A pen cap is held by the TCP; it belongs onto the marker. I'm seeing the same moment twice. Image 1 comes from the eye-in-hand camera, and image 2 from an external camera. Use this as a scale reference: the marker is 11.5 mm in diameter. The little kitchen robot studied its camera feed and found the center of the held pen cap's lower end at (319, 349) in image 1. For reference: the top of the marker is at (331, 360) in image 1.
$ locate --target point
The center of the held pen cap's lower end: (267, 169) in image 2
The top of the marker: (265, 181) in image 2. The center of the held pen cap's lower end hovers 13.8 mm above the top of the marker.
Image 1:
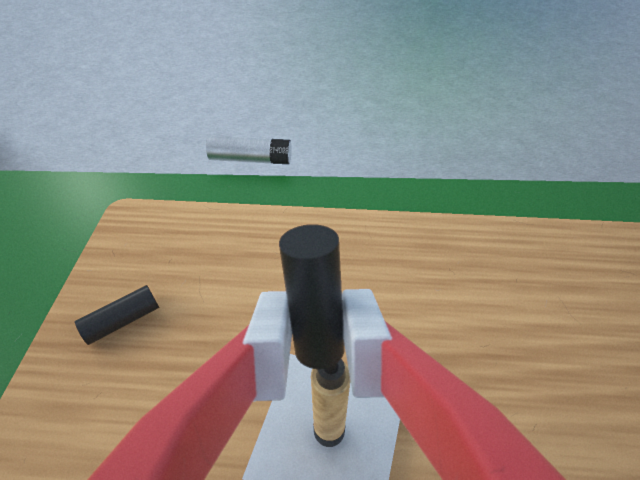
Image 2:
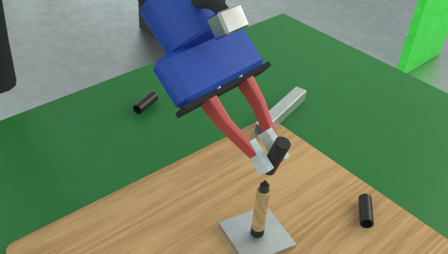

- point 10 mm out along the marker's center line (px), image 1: (331, 348)
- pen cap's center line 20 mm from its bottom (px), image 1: (315, 305)
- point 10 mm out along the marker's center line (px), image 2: (266, 174)
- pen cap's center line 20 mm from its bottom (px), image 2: (274, 157)
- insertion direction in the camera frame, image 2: [-0.07, 0.79, 0.61]
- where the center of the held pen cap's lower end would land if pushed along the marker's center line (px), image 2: (266, 178)
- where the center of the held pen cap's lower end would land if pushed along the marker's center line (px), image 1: (320, 366)
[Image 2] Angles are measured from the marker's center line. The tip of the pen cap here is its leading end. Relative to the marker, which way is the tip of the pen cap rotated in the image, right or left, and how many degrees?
Left, 15 degrees
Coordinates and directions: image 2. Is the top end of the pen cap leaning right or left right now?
Right
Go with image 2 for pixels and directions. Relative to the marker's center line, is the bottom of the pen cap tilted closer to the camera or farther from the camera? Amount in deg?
6° farther
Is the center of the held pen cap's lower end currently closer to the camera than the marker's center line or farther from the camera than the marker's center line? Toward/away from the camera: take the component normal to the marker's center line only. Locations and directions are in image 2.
farther
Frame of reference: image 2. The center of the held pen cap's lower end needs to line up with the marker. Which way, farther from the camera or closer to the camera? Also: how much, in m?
0.0046 m closer
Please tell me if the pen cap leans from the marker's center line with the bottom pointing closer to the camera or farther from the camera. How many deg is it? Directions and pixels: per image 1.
15° closer
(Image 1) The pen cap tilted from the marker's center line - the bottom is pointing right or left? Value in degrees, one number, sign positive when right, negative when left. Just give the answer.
4
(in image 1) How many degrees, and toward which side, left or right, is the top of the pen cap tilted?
4 degrees, left
